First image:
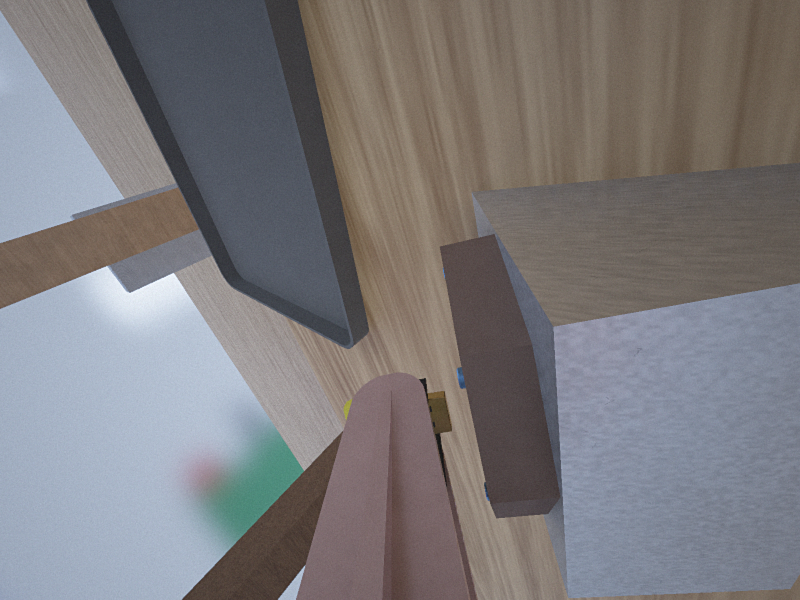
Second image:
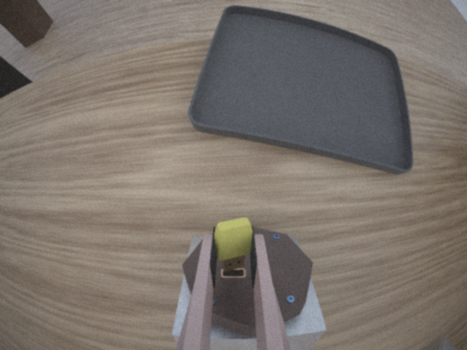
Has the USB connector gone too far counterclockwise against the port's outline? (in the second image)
Yes

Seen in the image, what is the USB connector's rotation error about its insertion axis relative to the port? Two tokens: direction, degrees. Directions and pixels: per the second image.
anticlockwise 20

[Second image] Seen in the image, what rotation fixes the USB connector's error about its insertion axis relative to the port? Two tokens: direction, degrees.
clockwise 20

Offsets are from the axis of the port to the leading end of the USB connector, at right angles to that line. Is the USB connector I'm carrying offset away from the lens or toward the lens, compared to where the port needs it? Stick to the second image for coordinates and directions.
It's offset toward the lens.

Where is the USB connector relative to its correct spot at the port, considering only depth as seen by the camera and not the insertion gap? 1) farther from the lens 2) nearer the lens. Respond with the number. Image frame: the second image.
2

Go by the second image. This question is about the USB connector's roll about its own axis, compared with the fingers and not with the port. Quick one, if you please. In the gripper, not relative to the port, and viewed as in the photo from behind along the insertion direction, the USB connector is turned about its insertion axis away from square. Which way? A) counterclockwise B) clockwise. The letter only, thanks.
A
